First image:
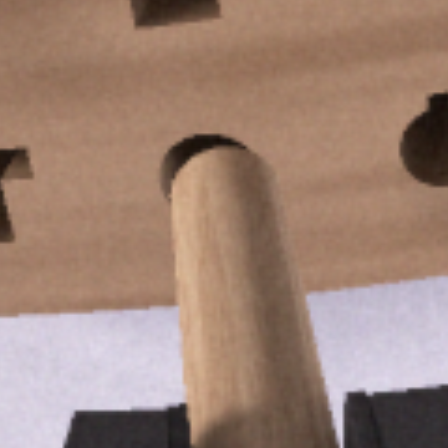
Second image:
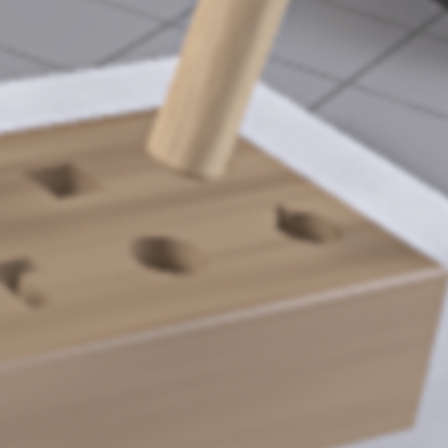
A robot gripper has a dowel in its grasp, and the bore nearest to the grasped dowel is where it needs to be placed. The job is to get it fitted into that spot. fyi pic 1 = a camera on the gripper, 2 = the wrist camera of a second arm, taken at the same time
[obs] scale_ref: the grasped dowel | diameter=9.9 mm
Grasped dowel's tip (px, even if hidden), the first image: (225, 188)
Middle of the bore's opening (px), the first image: (210, 178)
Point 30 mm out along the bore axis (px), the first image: (164, 345)
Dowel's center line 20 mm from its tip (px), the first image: (242, 303)
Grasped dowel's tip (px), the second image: (182, 166)
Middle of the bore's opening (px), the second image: (167, 254)
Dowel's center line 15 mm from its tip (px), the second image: (222, 57)
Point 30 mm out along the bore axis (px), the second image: (211, 33)
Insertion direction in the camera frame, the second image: [-0.12, 0.92, 0.38]
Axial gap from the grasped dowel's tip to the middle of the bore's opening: 9.9 mm
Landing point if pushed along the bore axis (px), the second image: (168, 237)
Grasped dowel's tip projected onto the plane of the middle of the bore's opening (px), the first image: (236, 141)
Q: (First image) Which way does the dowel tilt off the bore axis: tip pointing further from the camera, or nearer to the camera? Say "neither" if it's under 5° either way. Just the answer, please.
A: neither
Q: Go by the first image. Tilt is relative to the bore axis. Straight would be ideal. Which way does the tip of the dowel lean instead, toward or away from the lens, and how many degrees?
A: Away from the lens, 2°
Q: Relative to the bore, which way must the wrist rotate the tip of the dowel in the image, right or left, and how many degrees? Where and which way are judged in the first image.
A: Right, 10 degrees
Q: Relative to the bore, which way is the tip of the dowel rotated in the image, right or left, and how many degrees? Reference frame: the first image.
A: Left, 10 degrees
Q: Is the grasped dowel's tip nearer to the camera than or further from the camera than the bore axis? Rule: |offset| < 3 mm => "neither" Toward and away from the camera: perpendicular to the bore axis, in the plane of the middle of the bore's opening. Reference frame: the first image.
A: Nearer
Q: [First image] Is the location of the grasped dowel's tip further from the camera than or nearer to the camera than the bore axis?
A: Nearer
